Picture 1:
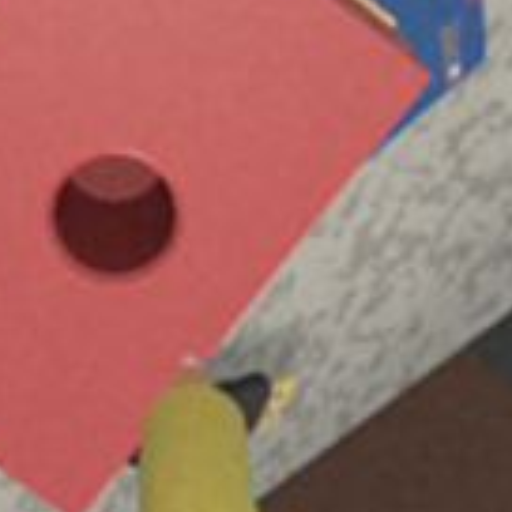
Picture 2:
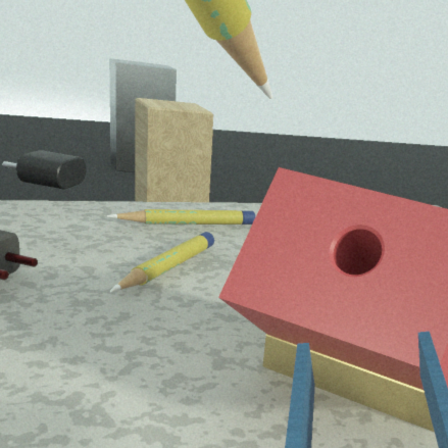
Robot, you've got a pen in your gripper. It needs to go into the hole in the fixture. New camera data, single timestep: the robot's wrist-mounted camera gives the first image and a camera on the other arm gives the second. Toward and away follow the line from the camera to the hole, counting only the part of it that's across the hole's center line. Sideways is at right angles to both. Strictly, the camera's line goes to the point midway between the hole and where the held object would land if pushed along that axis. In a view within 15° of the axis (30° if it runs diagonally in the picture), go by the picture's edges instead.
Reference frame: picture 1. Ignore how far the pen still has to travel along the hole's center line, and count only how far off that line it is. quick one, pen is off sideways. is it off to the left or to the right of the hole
to the right

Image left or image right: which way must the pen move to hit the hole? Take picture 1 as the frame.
Image left

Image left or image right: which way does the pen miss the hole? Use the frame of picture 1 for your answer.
Image right

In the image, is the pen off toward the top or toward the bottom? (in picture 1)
Top
